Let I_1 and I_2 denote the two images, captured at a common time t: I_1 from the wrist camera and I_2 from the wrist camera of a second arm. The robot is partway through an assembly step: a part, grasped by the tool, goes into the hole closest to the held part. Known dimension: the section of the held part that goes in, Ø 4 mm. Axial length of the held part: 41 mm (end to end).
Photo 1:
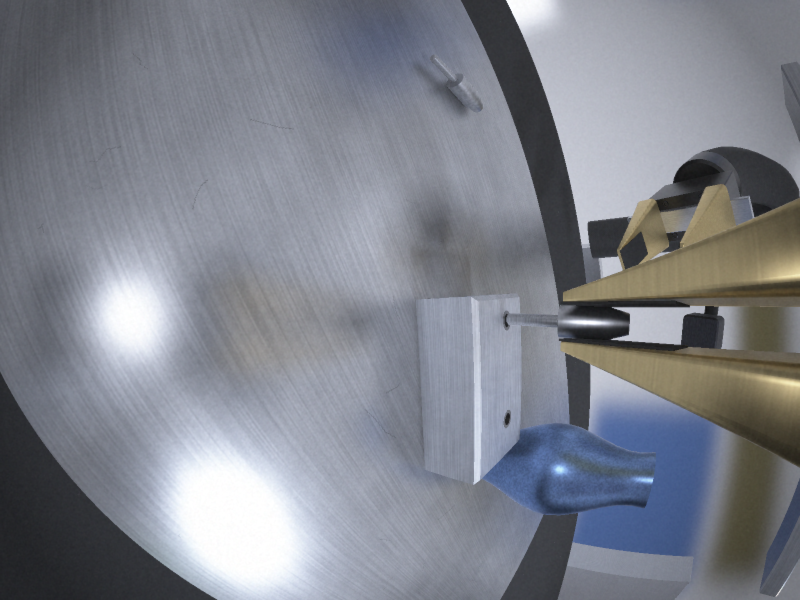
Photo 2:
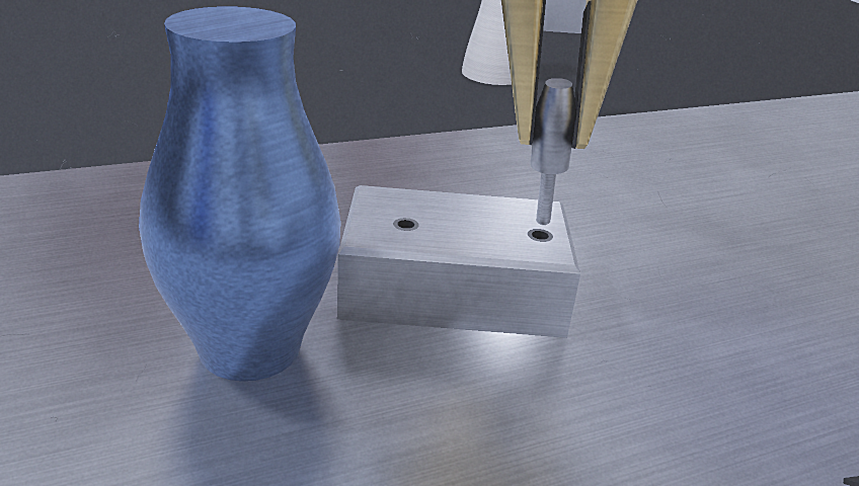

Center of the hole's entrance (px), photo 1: (506, 320)
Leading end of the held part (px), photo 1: (507, 319)
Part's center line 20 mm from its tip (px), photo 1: (565, 321)
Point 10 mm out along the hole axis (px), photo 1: (533, 320)
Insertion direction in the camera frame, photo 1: [-0.74, 0.03, 0.67]
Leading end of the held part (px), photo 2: (543, 222)
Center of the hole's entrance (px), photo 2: (540, 235)
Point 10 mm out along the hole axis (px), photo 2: (545, 202)
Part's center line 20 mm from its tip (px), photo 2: (550, 158)
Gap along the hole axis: 2.0 mm
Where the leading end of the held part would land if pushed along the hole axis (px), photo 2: (541, 228)
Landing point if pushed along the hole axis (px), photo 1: (502, 319)
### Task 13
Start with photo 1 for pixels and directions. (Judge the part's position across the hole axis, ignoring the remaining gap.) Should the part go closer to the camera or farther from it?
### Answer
Farther
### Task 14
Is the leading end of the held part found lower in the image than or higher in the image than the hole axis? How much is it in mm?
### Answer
0.5 mm higher
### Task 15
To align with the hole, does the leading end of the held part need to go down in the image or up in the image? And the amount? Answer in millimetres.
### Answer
0.5 mm down
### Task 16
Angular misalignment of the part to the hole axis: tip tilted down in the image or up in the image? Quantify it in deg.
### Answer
3° up
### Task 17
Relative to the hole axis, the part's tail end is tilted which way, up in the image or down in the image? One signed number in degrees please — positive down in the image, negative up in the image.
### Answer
3
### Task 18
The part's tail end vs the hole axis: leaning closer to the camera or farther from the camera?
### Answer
Farther
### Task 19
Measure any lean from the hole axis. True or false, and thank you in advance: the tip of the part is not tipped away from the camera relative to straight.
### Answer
True
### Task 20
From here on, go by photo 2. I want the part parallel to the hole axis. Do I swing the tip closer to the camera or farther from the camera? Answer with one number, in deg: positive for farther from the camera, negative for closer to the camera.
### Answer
-4
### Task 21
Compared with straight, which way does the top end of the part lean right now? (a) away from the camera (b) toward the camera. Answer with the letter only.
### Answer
b
